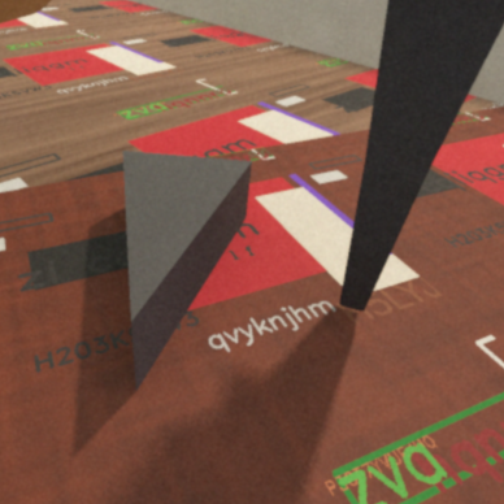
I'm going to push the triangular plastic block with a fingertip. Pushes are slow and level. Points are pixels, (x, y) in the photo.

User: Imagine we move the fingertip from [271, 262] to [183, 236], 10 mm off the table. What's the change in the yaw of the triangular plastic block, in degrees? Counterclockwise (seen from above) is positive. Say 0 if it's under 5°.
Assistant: 0
